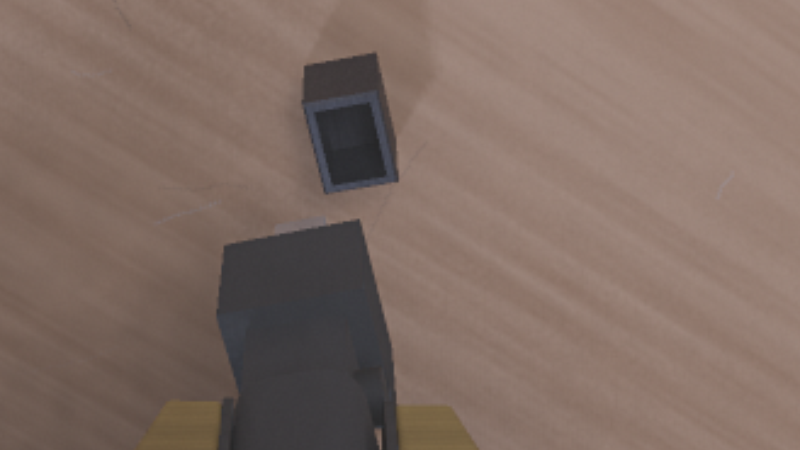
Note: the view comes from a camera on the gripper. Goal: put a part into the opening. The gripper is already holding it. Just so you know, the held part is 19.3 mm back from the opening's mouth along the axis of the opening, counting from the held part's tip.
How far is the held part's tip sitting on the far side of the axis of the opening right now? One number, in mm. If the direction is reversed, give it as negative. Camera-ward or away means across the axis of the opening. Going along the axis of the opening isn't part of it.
5.4
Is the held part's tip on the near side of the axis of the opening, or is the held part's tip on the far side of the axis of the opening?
Far side
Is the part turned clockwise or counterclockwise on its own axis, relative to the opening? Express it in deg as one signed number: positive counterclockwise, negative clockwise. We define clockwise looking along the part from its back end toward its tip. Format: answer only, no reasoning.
1
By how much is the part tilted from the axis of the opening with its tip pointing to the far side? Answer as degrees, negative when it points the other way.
2
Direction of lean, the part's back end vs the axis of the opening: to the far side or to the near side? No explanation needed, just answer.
Near side
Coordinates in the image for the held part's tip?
[309, 252]
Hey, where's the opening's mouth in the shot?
[351, 144]
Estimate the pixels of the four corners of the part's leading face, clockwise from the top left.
[276, 224], [323, 215], [340, 281], [294, 289]
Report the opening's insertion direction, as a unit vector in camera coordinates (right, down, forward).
[0.06, -0.39, 0.92]
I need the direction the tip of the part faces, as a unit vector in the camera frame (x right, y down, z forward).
[0.04, -0.36, 0.93]
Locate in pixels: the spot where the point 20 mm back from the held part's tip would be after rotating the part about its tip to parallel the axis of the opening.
[305, 348]
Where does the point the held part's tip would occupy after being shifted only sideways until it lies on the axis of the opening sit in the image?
[351, 218]
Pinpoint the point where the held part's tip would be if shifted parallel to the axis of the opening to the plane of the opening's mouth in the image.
[312, 176]
